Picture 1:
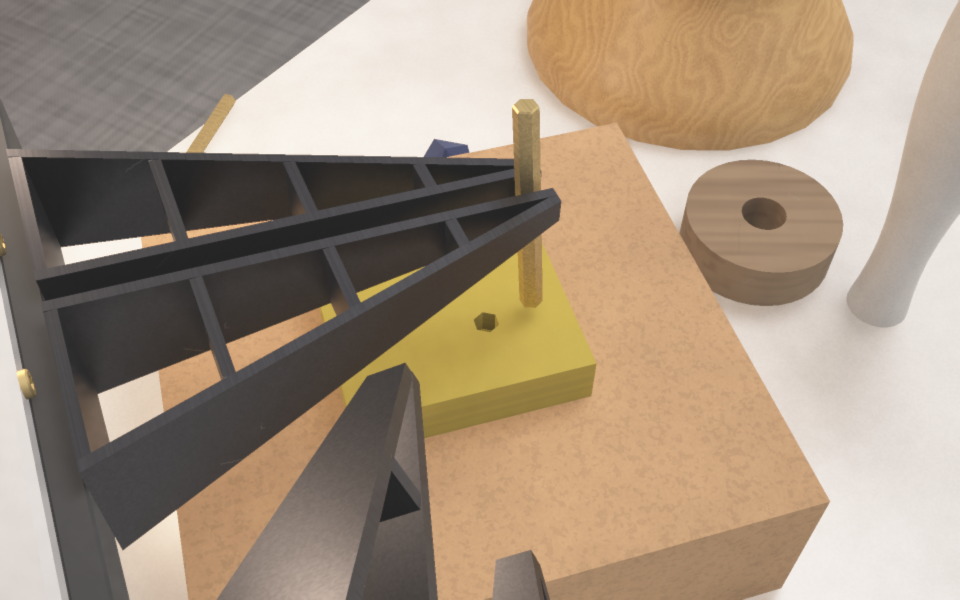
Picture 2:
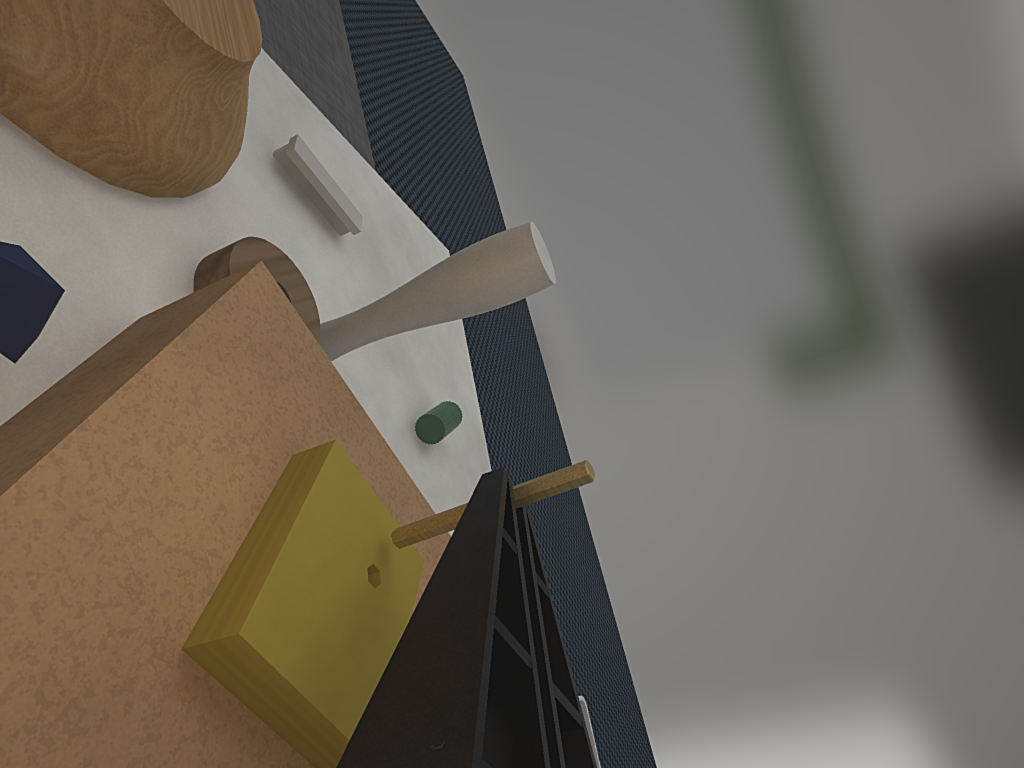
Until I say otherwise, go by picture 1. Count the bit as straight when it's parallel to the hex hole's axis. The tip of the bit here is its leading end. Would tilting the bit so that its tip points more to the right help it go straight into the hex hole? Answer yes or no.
no
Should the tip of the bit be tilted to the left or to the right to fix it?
The tip should be tilted to the left.
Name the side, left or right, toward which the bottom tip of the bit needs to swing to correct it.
left
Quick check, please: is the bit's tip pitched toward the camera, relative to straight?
Yes
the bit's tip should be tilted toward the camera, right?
no
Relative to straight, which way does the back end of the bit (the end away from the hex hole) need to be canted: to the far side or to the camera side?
Camera side
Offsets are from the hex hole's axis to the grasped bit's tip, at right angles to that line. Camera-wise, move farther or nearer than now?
Nearer
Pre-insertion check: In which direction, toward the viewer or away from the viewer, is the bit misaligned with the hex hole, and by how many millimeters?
Away from the viewer, 3.8 mm
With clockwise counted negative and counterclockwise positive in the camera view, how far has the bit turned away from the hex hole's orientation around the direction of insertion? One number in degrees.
+7°
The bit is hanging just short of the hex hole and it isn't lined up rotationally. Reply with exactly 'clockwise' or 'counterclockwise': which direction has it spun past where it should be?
counterclockwise
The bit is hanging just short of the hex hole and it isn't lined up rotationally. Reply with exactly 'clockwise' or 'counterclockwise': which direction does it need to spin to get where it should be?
clockwise
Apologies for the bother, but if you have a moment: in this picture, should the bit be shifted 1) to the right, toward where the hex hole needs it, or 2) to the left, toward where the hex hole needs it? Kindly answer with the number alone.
2
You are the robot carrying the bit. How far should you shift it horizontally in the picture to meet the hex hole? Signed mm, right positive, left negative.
-10.1 mm
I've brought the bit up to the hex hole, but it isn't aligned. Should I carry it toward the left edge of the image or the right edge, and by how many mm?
The left edge, 10.1 mm
